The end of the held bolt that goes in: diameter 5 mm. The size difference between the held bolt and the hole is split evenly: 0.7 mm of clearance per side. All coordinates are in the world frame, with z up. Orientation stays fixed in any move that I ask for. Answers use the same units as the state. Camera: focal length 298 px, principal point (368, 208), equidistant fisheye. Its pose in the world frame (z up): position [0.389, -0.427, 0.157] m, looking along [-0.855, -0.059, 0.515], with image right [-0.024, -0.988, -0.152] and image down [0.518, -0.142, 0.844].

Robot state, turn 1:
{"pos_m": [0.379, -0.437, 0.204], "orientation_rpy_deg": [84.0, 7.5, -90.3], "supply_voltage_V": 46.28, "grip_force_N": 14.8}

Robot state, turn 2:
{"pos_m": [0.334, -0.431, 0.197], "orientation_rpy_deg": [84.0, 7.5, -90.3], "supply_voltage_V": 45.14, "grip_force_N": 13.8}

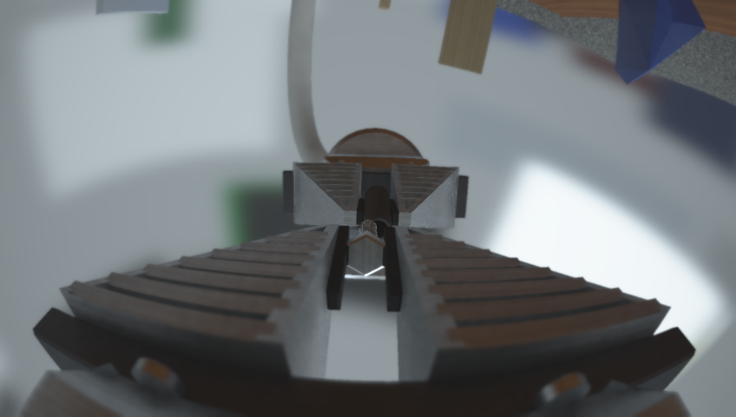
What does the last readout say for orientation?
[84.0, 7.5, -90.3]

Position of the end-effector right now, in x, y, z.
[0.334, -0.431, 0.197]

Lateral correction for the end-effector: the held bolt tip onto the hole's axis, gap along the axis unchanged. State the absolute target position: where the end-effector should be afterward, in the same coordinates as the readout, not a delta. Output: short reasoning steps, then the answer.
Now at [0.334, -0.431, 0.197]
Move by [0.000, -0.003, 0.001]
x: 0.334 + 0.000 = 0.334
y: -0.431 - 0.003 = -0.434
z: 0.197 + 0.001 = 0.198
Answer: [0.334, -0.434, 0.198]
